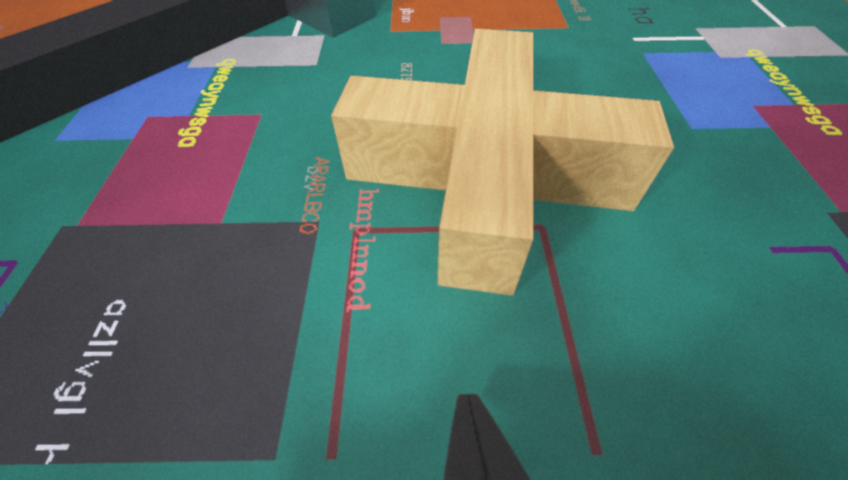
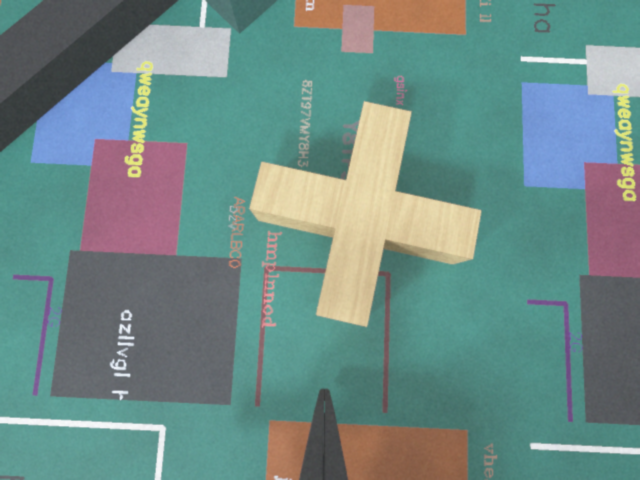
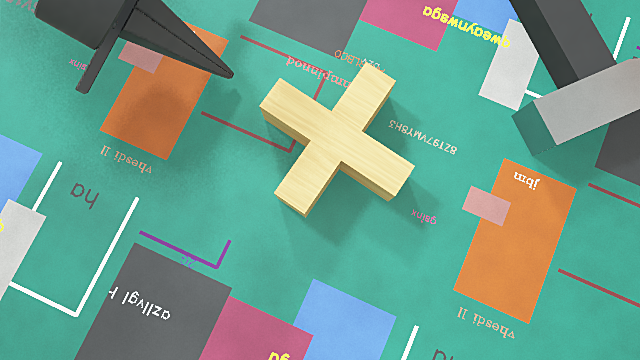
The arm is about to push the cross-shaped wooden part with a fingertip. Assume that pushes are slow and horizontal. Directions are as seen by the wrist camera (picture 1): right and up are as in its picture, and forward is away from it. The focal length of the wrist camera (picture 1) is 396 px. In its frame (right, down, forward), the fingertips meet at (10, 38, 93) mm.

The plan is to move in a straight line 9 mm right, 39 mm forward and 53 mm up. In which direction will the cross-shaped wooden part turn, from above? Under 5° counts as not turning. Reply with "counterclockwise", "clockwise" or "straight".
straight
